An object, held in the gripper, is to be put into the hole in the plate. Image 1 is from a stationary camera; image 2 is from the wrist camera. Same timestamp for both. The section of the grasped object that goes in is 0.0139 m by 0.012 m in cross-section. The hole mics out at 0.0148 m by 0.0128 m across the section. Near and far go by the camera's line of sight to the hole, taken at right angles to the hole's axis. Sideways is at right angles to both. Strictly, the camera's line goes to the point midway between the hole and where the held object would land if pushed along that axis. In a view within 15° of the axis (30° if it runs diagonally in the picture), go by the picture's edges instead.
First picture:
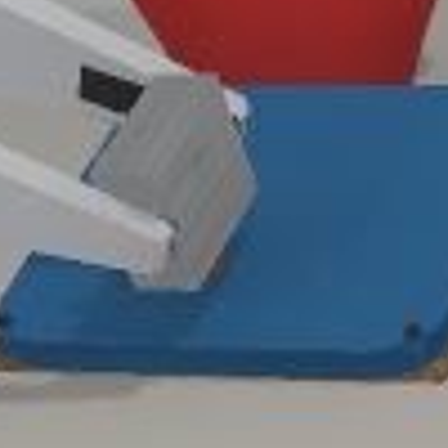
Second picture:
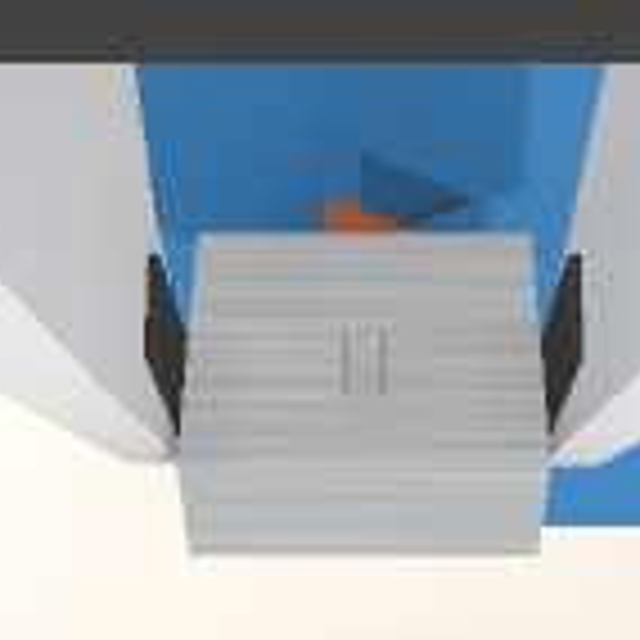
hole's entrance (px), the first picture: [207, 262]
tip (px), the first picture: [207, 261]
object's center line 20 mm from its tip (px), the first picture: [179, 190]
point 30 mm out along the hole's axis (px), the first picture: [166, 154]
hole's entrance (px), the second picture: [399, 200]
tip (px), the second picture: [364, 239]
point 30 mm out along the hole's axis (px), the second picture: [403, 404]
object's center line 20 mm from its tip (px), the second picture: [364, 373]
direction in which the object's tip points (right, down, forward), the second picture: [0.00, -0.78, 0.63]
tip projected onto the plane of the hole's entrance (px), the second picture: [364, 218]
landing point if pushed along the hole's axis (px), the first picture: [211, 273]
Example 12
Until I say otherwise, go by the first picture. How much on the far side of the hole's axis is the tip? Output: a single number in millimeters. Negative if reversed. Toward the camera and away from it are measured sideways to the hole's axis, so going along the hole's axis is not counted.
-4.8
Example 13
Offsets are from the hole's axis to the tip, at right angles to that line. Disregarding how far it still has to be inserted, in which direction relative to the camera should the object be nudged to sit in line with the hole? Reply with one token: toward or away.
away
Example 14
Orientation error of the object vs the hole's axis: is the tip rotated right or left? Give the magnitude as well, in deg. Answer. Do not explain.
0°
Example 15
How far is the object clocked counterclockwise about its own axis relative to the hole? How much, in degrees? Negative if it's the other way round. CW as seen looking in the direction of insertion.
0
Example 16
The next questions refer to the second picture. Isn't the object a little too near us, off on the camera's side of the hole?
No
